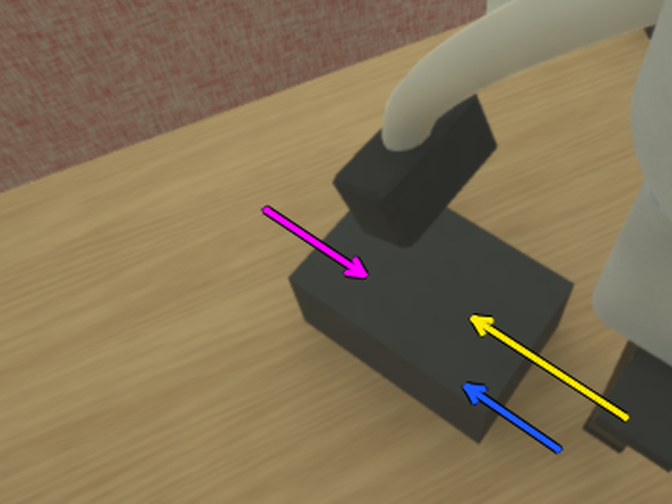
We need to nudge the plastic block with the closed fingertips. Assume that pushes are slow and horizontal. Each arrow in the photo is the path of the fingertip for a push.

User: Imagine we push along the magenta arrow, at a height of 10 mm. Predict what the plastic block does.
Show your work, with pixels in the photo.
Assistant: The push goes from (266, 209) to (363, 274).
In the photo, it goes mostly right.
The center of mass is at (431, 303). Projected to the push's height, it's at (431, 314).
The push's line passes through the center of mass.
Pushing right, through the center of mass, slides it with almost no turn.
Answer: It slides along with almost no turn.
